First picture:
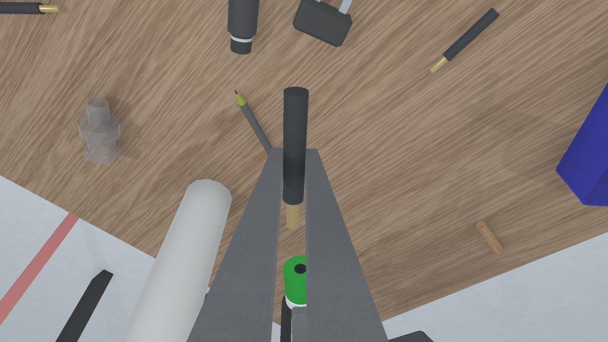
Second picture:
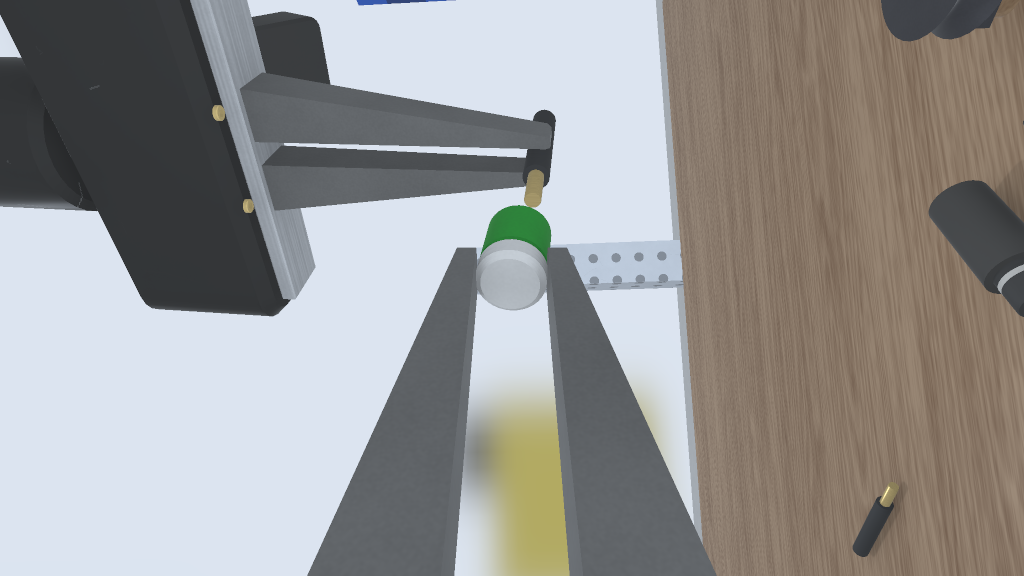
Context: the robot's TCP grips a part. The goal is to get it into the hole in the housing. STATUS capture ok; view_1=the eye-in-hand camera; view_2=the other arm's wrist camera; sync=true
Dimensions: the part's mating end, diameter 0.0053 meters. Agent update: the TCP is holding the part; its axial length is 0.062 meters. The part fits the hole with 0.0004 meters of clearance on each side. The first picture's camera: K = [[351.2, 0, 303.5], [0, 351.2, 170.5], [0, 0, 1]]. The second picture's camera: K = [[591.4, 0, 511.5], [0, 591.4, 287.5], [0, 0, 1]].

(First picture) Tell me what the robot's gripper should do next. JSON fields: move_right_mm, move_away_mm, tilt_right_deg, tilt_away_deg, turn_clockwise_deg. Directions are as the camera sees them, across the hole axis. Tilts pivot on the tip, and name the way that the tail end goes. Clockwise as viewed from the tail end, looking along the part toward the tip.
{"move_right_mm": 2.7, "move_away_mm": -1.8, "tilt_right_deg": -4, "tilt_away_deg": 0, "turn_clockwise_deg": 0}
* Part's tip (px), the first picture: (292, 225)
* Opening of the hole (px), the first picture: (300, 268)
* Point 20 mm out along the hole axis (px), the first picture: (299, 238)
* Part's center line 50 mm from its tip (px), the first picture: (295, 123)
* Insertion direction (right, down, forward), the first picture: [0.03, 0.83, 0.56]
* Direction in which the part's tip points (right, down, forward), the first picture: [-0.04, 0.83, 0.55]
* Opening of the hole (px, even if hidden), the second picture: (519, 234)
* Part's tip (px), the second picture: (532, 200)
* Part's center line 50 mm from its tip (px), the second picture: (542, 133)
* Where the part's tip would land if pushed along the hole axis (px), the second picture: (525, 243)
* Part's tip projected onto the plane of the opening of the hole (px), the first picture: (294, 266)
